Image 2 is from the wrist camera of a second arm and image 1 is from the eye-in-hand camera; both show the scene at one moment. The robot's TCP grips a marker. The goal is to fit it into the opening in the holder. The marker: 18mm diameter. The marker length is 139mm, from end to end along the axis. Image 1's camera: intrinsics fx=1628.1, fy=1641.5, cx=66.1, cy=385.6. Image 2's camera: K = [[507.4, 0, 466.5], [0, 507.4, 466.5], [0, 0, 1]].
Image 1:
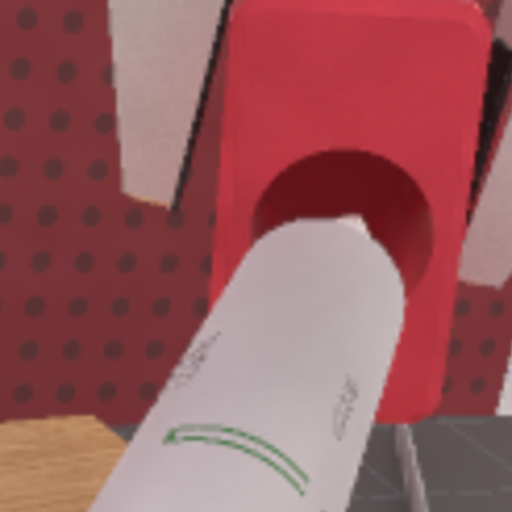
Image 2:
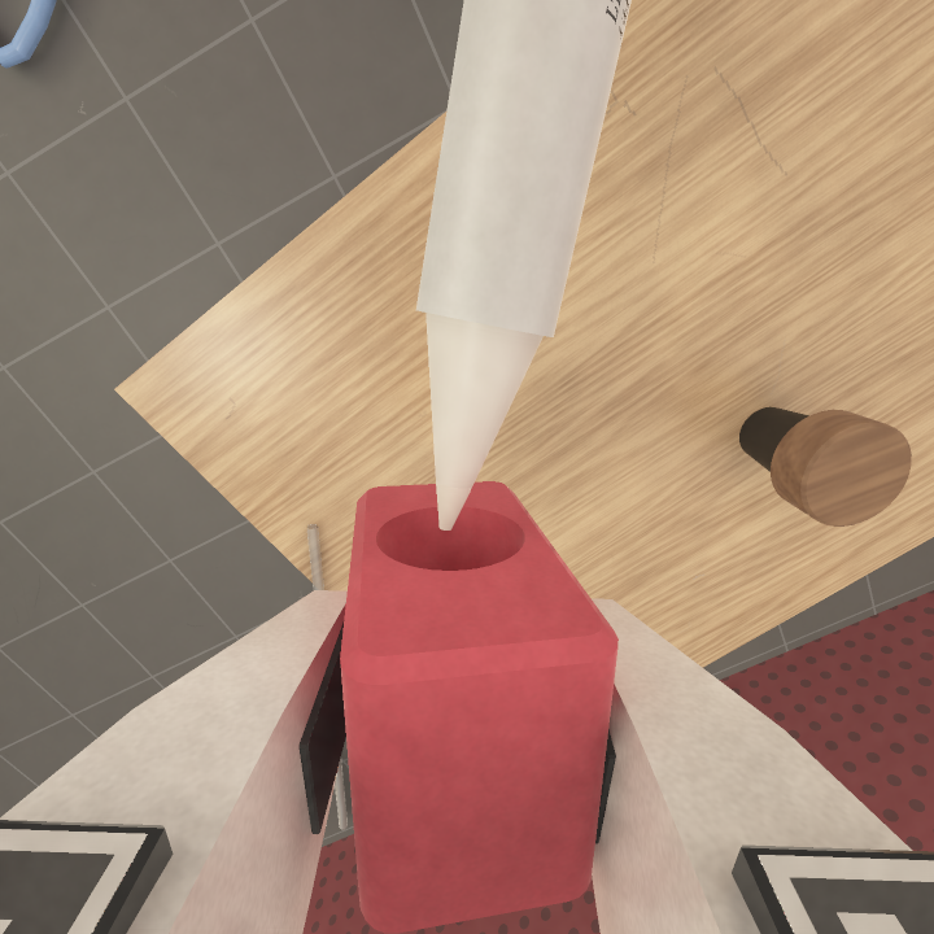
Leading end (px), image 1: (354,221)
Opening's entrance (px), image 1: (341,238)
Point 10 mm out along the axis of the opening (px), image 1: (344,266)
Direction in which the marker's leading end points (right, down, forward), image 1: [0.29, -0.38, 0.88]
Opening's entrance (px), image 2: (450,534)
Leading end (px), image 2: (445,528)
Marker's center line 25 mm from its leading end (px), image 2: (478,355)
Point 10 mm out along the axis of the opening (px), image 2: (450,471)
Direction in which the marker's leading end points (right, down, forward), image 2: [-0.19, 0.94, 0.28]
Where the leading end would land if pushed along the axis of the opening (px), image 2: (445,543)
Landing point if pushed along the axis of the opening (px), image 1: (353,215)
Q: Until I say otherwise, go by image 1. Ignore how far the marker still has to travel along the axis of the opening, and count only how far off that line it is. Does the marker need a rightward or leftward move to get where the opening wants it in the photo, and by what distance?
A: Leftward, 1.9 mm
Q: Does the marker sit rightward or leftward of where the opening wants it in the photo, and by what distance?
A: Rightward, 1.9 mm
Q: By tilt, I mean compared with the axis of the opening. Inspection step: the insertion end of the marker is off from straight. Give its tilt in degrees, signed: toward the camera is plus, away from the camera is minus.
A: -3°
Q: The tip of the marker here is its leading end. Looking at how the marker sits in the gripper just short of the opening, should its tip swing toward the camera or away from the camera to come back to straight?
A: Its tip should swing 3° toward the camera.
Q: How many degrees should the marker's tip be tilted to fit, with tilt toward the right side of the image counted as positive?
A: -10°
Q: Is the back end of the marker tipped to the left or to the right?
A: left
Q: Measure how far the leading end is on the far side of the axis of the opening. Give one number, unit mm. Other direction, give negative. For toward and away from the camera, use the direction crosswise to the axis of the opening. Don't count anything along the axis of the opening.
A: -2.7
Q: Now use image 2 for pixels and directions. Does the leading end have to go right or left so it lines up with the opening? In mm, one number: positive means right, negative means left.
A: 0.8
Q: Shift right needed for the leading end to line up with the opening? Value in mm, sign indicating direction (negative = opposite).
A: 0.8
